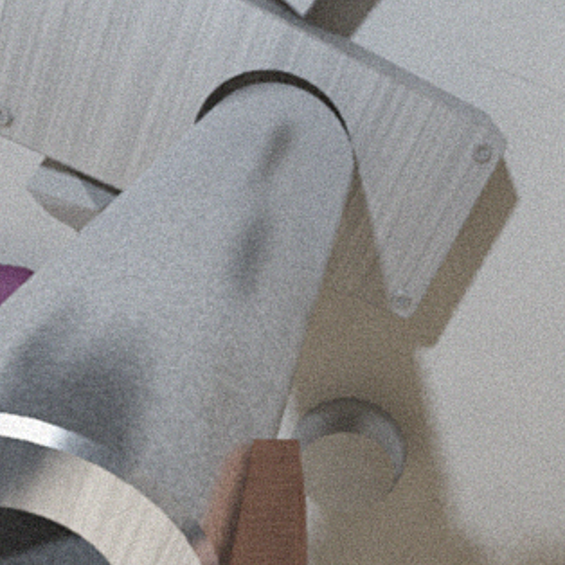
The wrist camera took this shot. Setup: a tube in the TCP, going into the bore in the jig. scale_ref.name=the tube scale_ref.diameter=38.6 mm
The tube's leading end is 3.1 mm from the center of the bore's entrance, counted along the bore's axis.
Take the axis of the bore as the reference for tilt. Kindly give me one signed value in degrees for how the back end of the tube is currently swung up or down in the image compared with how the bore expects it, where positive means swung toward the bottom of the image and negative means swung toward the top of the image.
+4°
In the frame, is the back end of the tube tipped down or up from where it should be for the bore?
down
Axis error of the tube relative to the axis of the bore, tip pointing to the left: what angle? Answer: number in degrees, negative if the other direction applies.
-3
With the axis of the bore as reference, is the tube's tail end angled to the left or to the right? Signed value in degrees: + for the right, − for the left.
-3
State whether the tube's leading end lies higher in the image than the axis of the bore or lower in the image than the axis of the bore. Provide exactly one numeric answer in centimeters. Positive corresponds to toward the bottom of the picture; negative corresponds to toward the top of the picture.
0.15
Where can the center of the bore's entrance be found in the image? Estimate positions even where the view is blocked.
(271, 155)
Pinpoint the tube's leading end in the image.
(276, 164)
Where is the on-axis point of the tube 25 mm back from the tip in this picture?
(255, 197)
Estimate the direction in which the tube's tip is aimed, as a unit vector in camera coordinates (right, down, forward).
[0.05, -0.52, 0.85]
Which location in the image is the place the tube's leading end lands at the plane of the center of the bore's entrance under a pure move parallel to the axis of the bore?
(277, 161)
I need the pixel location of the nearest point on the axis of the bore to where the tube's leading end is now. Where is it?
(270, 157)
